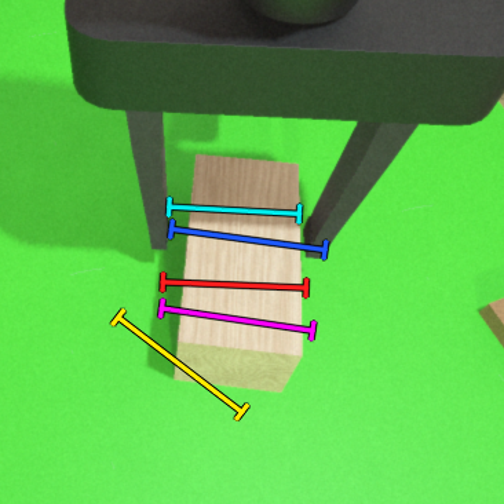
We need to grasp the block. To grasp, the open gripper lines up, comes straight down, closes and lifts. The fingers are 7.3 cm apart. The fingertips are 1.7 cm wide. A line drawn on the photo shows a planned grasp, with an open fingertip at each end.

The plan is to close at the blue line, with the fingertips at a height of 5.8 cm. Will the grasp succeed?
No.
